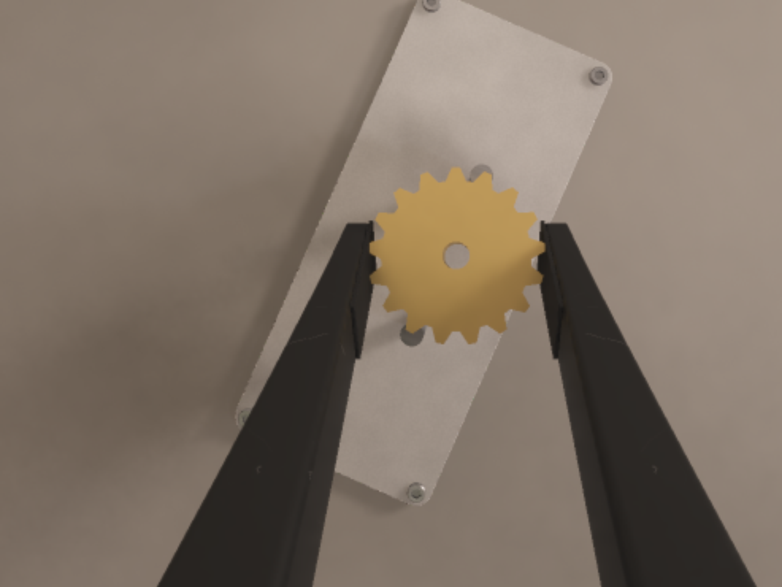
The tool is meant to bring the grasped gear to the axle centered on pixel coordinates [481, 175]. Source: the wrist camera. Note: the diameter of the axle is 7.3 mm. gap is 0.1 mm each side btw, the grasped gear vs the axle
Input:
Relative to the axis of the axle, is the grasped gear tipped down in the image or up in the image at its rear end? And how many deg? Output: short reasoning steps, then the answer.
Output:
Lower end at (457, 256)
10 mm back along its center line: (456, 255)
If it were straight, that would be at (457, 257)
The difference has a component of 1.8 px up in the image
At about 3.6 px/mm, that's 1.8 / 3.6 = 0.5 mm
Its rear end leans asin(0.5 / 10) = 3° that way, so its lower end points down in the image
Answer: 3° up

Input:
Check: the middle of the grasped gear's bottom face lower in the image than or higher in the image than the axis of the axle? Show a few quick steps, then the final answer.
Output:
Lower end at (457, 256), axle at (481, 175)
Gap along the axis ≈ 11.2 mm
Pushed straight on, it lands at (457, 256)
Its miss has a component of 80.2 px down in the image
Scale that way ≈ 3.22 px/mm
Offset = 80.2 / 3.22 = 24.9 mm
Answer: Lower

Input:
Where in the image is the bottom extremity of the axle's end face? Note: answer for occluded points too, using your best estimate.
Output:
(481, 187)

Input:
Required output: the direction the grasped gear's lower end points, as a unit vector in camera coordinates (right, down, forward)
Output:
[0.03, 0.07, 1.00]

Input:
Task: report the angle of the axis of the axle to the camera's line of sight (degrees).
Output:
6
